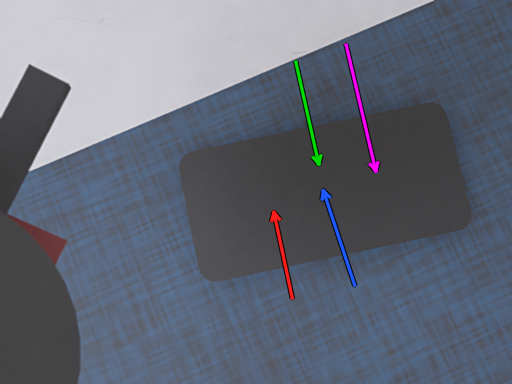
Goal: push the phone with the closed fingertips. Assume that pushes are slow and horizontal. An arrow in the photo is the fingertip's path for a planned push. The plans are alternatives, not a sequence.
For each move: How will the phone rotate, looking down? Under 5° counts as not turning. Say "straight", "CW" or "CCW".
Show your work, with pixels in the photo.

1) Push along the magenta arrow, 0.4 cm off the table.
Center of mass: [323, 191]
Path: [346, 44] to [375, 171]
Looking along the push, its line passes 3.1 cm left of the center of mass.
Pushing on the left turns it clockwise.
Answer: CW

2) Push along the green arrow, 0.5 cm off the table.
Center of mass: [323, 191]
Path: [295, 61] to [318, 164]
Looking along the push, its line passes 0.1 cm left of the center of mass.
That leaves almost no lever to turn it.
Answer: straight
